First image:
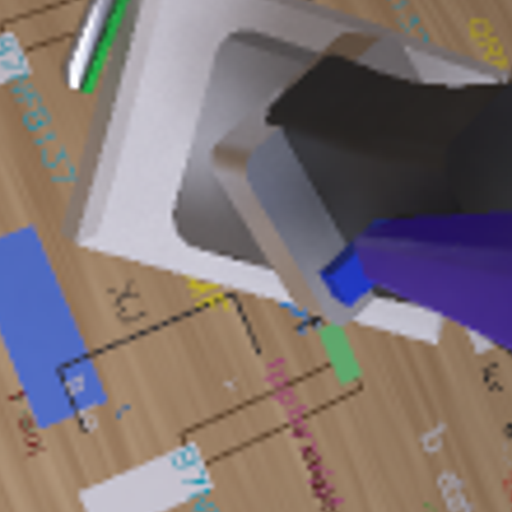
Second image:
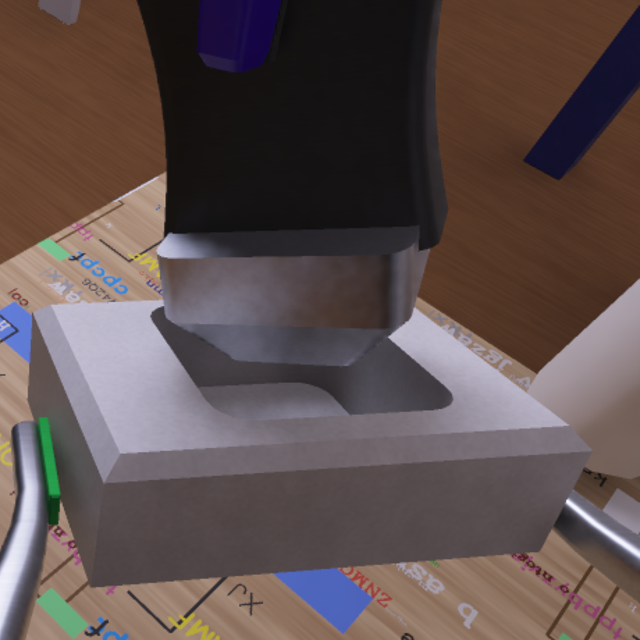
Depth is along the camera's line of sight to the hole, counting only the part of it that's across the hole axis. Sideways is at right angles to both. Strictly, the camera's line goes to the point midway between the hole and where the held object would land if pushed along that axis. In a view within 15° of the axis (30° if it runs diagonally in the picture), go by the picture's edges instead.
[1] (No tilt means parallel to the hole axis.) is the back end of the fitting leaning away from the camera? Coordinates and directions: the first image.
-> yes
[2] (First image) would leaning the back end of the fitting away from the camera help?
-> no
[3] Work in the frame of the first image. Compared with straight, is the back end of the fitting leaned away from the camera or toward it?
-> Away from the camera
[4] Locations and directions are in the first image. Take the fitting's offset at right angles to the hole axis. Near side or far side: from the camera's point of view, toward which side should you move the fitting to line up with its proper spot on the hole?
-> Far side
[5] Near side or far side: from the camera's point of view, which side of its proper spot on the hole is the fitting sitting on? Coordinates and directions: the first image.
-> Near side
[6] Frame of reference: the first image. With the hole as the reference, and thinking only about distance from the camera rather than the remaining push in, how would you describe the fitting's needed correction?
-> Further from the camera
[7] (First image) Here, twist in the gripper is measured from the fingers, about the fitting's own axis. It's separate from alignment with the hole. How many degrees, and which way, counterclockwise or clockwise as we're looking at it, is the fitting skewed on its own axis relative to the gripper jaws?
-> 17 degrees counterclockwise
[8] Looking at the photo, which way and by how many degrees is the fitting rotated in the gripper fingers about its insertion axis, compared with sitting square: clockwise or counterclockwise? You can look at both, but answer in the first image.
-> counterclockwise, 17°
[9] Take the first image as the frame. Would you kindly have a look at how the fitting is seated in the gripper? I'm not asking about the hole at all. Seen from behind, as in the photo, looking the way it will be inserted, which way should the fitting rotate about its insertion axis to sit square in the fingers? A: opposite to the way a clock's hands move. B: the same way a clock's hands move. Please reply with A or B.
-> B
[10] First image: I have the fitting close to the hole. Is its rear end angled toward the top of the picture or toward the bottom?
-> Bottom
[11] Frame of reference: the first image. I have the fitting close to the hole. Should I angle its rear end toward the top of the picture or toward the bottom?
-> Top
